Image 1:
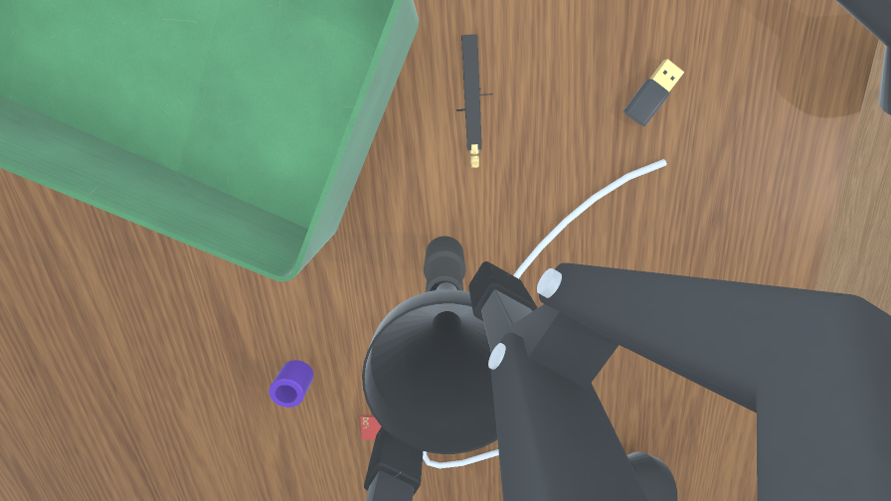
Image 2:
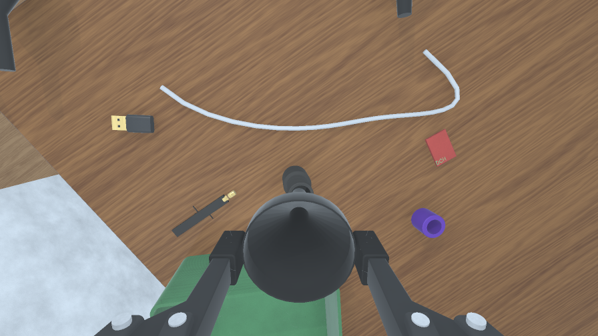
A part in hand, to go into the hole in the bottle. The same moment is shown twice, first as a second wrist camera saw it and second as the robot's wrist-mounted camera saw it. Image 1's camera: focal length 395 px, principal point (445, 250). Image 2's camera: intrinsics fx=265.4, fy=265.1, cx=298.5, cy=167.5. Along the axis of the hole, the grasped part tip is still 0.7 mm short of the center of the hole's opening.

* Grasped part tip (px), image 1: (446, 292)
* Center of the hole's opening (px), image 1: (444, 294)
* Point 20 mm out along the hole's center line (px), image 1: (444, 313)
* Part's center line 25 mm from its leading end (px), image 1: (446, 312)
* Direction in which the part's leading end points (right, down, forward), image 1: [0.00, -0.23, 0.97]
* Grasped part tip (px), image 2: (299, 195)
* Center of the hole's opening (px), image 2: (301, 195)
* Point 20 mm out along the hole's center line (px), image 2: (303, 203)
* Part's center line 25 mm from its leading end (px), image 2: (299, 207)
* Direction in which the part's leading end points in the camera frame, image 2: [0.00, -0.23, 0.97]
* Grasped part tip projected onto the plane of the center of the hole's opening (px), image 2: (298, 194)
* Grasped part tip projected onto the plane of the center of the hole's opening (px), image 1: (446, 292)
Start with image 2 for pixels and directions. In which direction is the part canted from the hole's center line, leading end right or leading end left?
Right
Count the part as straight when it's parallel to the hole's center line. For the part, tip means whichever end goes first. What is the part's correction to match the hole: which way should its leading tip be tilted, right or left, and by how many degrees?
Left, 6 degrees
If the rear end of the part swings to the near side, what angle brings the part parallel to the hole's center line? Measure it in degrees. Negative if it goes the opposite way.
1
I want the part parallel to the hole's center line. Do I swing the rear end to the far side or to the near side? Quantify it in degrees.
1° to the near side
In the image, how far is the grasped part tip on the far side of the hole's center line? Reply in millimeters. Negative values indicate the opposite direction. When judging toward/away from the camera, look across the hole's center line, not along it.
-0.9
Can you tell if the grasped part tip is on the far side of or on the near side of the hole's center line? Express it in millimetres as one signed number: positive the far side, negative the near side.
-0.9
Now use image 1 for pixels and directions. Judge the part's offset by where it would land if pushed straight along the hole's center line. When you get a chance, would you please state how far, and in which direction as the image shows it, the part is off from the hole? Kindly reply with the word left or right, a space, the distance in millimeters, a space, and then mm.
right 1.1 mm
